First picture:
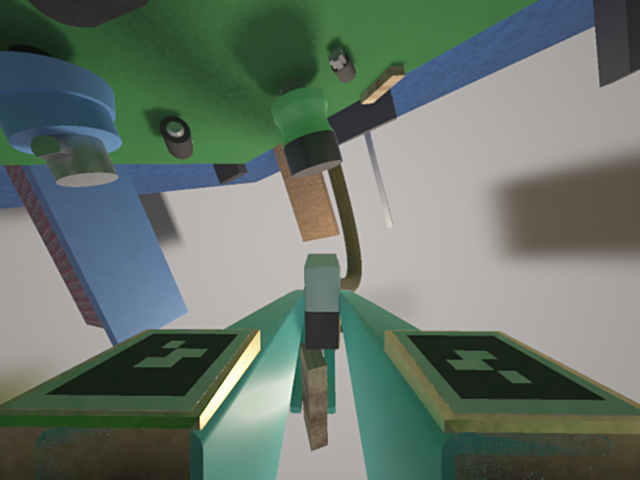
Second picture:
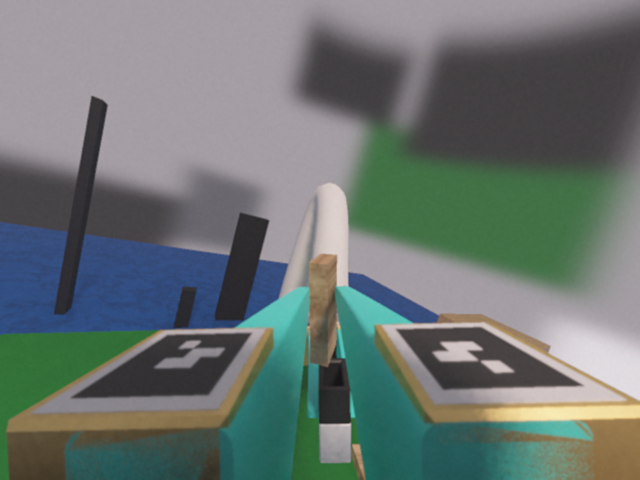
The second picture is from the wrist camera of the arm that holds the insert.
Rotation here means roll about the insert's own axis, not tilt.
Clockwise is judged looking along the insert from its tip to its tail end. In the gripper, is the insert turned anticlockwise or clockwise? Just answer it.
anticlockwise
